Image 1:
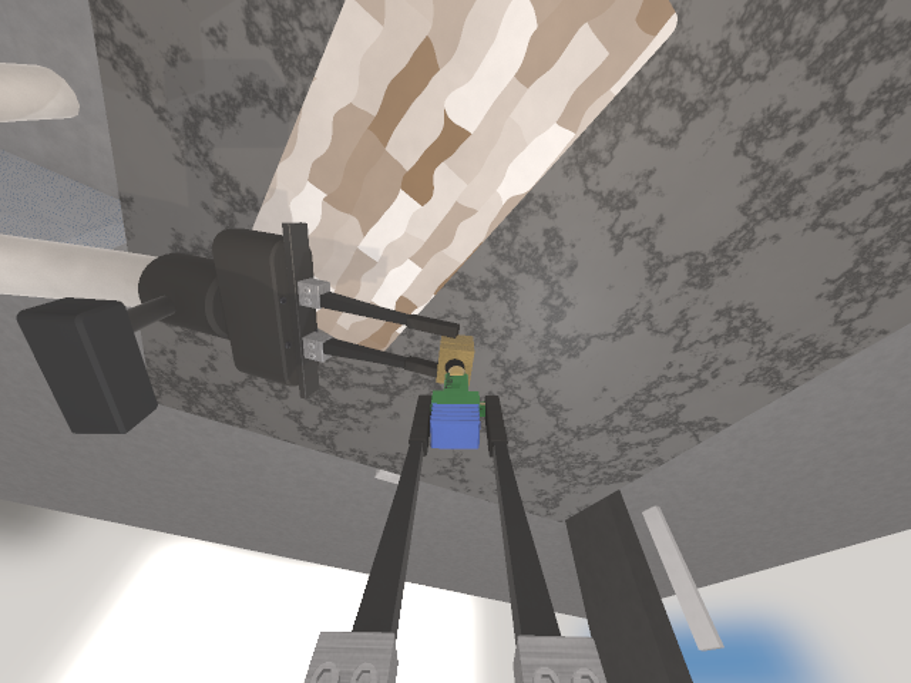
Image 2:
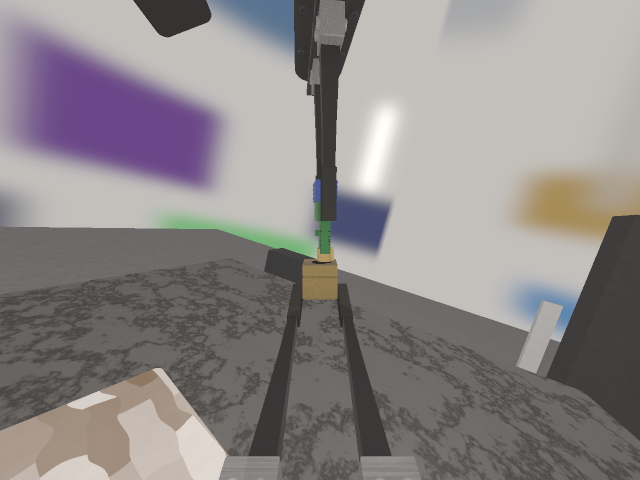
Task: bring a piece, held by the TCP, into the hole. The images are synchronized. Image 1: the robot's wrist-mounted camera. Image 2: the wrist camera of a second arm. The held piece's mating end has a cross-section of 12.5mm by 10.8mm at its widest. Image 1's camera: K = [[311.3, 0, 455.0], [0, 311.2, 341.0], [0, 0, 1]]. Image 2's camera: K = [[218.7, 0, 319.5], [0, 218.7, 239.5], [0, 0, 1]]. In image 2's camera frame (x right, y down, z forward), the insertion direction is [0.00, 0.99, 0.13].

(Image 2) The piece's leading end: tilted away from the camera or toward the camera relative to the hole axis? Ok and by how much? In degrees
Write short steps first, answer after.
If it were straight, the piece would be seen about 77° from end-on
It's seen about 77° from end-on
Its rear end leans 77 - 77 = 0°
Answer: 0 degrees
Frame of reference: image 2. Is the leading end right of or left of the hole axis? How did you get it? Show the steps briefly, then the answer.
Leading end at (324, 260), hole at (319, 262)
Gap along the axis ≈ 0.9 mm
Pushed straight in, it lands at (324, 261)
Its miss has a component of 4.3 px right
Scale that way ≈ 1.36 px/mm
Offset = 4.3 / 1.36 = 3.2 mm
Answer: right
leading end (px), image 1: (456, 373)
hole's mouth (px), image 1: (454, 367)
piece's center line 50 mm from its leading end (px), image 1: (455, 426)
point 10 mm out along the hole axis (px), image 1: (454, 376)
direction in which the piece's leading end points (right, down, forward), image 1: [0.02, -0.41, 0.91]
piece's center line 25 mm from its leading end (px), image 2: (324, 226)
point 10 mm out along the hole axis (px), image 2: (319, 248)
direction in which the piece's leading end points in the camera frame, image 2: [0.00, 0.99, 0.13]
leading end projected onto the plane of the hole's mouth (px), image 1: (456, 372)
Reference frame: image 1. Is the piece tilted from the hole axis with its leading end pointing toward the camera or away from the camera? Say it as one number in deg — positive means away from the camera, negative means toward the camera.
0
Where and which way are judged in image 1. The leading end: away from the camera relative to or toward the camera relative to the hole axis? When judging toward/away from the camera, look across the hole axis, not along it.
away
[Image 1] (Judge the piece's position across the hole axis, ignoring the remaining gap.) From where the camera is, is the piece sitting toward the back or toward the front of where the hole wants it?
back
